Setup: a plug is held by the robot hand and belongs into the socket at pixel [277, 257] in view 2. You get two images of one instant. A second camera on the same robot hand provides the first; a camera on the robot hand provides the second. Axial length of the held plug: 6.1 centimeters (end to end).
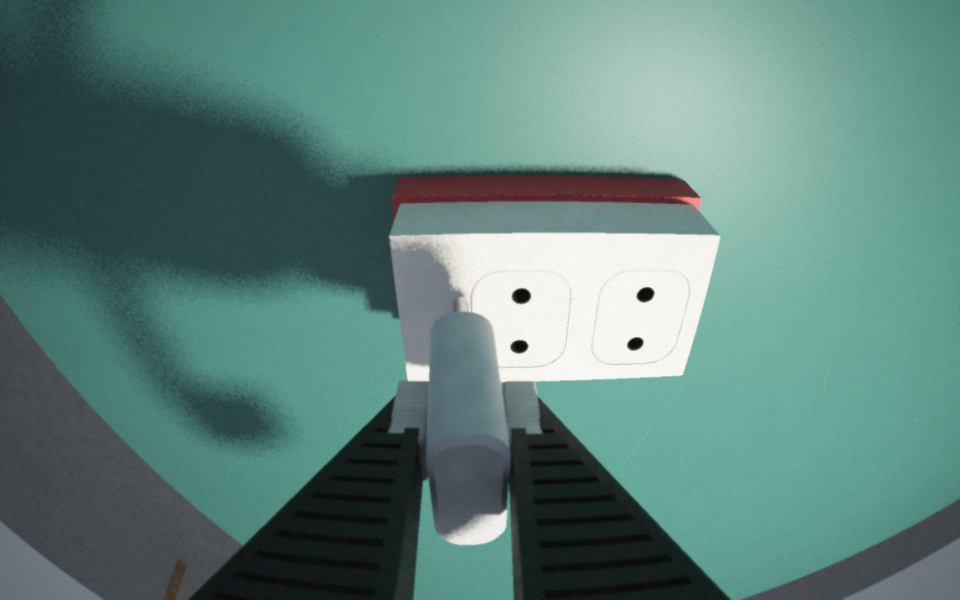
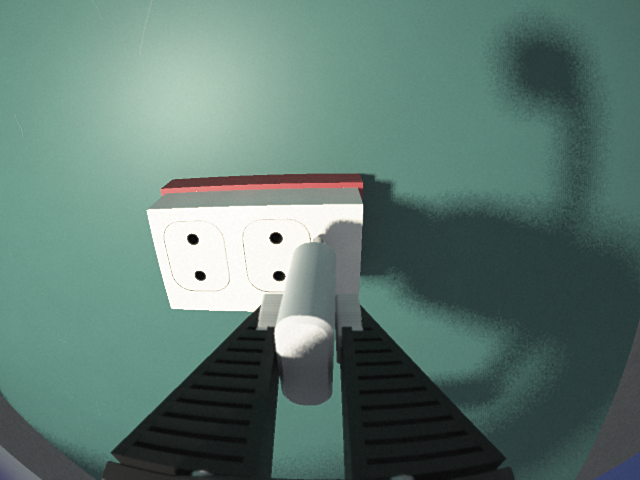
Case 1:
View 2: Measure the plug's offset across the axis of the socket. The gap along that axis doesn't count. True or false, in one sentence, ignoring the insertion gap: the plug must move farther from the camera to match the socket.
True, it must move farther from the camera.
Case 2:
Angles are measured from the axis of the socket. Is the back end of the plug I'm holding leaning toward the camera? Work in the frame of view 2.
No.
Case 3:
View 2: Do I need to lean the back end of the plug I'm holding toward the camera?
Yes.
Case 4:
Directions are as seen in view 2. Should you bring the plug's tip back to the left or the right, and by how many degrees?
The left, 3°
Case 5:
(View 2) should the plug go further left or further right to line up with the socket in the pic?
further left
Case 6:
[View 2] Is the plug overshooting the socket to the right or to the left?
right
